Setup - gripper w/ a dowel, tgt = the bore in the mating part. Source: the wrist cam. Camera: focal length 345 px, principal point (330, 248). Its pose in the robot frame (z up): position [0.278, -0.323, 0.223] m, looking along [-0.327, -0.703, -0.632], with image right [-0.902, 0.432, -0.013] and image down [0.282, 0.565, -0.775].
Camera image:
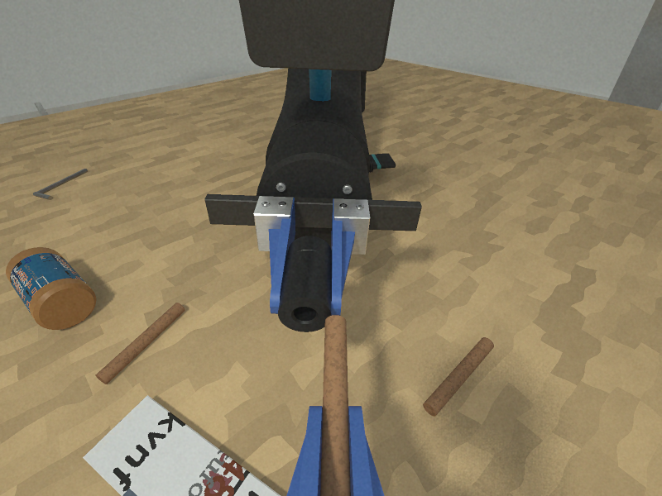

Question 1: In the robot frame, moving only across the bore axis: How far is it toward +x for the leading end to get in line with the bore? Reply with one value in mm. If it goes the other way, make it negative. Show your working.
Move to the right ≈ -11.4 mm, along [-0.90, 0.44, -0.06]
Move away from the viewer ≈ -0.5 mm, along [0.05, -0.03, -1.00]
x: -11.4 × -0.9 + -0.5 × 0.05 = 10.2 mm
So: 10.2

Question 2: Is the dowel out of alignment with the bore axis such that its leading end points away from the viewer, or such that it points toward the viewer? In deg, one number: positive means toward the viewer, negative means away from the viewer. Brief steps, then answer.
Leading end at (335, 321)
50 mm back along its center line: (335, 482)
If it were straight, that would be at (335, 479)
The difference has a component of 3.9 px away from the viewer
At about 1.37 px/mm, that's 3.9 / 1.37 = 2.8 mm
Its rear end leans asin(2.8 / 50) = 3° that way, so its leading end points toward the viewer
So: 3

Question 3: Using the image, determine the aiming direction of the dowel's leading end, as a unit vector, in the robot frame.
[-0.44, -0.90, 0.06]

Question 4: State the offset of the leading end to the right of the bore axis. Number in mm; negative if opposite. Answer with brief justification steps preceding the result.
Leading end at (335, 321), bore at (304, 315)
Gap along the axis ≈ 1.8 mm
Pushed straight in, it lands at (335, 317)
Its miss has a component of 31.0 px to the right
Scale that way ≈ 2.71 px/mm
Offset = 31.0 / 2.71 = 11.4 mm
So: 11.4

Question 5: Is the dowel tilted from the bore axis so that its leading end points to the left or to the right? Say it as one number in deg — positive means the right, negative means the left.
0

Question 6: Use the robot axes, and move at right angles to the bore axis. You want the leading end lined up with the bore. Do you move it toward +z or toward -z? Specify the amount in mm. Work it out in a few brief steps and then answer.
Move to the right ≈ -11.4 mm, along [-0.90, 0.44, -0.06]
Move away from the viewer ≈ -0.5 mm, along [0.05, -0.03, -1.00]
z: -11.4 × -0.06 + -0.5 × -1.0 = 1.2 mm
So: +z, 1.2 mm

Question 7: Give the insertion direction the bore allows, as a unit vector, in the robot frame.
[-0.44, -0.90, 0.00]

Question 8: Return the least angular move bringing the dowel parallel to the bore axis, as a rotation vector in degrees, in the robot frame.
[3, -1, 0]

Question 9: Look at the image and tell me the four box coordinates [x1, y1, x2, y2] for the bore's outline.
[293, 308, 315, 322]

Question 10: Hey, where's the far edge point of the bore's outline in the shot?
(304, 322)

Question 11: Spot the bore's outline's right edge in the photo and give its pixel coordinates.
(315, 316)

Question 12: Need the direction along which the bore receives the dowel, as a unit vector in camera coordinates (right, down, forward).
[0.01, -0.63, 0.78]

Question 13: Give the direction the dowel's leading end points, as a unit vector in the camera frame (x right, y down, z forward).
[0.01, -0.67, 0.74]
